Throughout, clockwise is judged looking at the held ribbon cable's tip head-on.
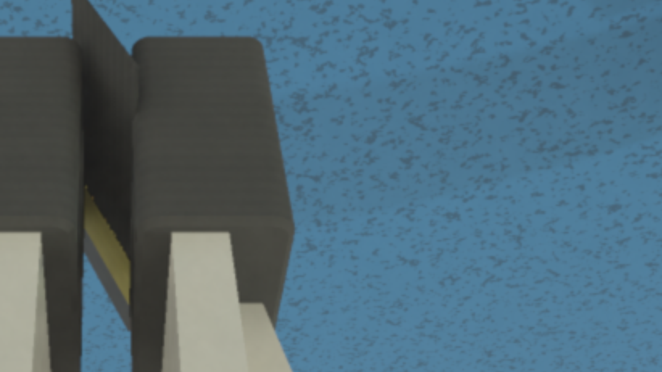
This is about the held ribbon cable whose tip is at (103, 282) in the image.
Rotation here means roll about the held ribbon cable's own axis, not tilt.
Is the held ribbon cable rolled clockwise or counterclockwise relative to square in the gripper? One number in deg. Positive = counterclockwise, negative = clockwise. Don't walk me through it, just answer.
-24.4
